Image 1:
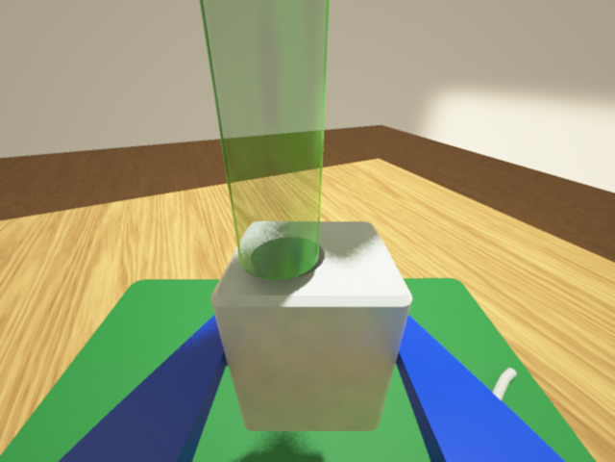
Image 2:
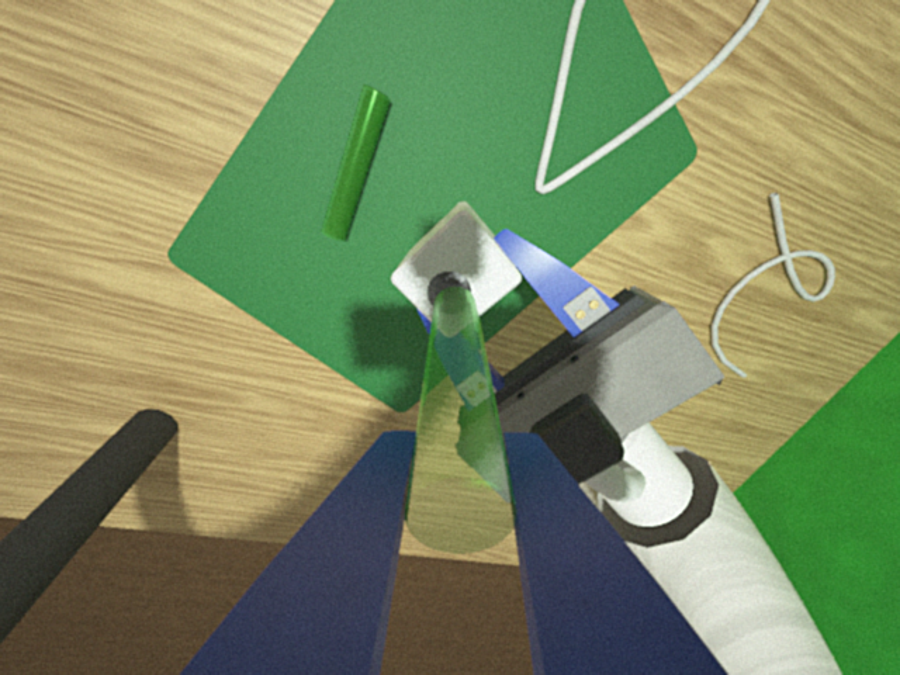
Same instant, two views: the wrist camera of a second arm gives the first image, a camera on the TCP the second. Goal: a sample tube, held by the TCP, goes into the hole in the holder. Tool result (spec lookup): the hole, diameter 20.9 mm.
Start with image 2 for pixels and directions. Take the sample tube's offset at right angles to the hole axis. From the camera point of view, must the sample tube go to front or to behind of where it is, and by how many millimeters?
To front, 5.1 mm
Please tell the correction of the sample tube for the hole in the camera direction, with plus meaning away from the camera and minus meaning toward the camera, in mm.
-5.1 mm
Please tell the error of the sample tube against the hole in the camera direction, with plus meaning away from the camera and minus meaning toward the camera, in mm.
+5.1 mm
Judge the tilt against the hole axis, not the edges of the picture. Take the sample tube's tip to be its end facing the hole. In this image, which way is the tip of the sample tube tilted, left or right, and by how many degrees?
Left, 1.7 degrees
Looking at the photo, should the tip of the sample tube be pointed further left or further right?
It should be pointed further right.
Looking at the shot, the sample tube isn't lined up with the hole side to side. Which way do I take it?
Left
